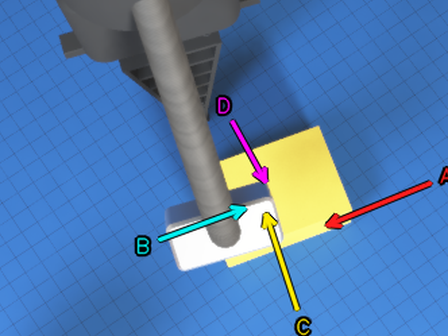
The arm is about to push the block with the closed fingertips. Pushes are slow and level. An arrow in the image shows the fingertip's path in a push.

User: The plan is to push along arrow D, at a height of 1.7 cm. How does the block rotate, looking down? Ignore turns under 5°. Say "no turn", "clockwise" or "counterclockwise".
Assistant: no turn
